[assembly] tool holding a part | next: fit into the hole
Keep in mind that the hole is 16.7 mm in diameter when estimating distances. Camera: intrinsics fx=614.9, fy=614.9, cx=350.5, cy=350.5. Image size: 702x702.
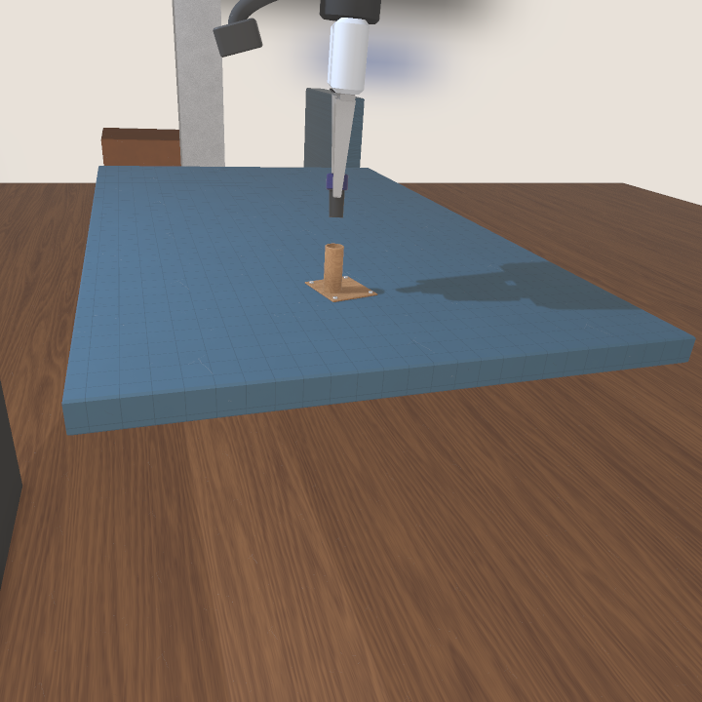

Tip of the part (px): (336,217)
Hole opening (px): (334,245)
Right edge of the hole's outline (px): (342,246)
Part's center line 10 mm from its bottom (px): (336,207)
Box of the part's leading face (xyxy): [329, 217, 343, 217]
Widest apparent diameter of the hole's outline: 16 px
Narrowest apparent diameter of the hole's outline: 4 px
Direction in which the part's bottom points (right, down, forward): [-0.04, 0.98, 0.20]
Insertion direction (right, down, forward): [-0.06, 0.90, 0.43]
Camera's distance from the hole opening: 65.4 cm
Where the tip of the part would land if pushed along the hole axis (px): (334,246)
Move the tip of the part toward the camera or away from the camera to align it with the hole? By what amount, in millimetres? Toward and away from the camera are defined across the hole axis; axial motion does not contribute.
Unclear from this view: somewhere between 10.0 mm toward and 5.0 mm away. I'd look again from closer, or from another side.
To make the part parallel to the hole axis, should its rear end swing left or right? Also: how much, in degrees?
1° right
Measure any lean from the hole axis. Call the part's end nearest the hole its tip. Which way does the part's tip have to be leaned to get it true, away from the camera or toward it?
Away
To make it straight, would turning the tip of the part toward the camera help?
No
